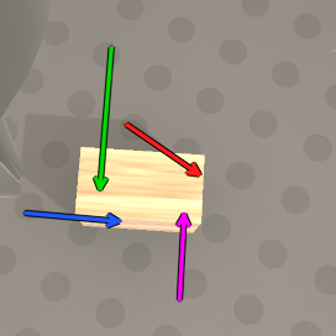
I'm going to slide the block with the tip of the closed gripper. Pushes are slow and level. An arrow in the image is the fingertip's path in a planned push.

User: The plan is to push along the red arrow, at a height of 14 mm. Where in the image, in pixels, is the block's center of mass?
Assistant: (140, 192)

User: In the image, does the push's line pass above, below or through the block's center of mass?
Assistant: Above it

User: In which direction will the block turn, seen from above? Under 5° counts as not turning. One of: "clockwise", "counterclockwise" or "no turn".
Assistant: clockwise
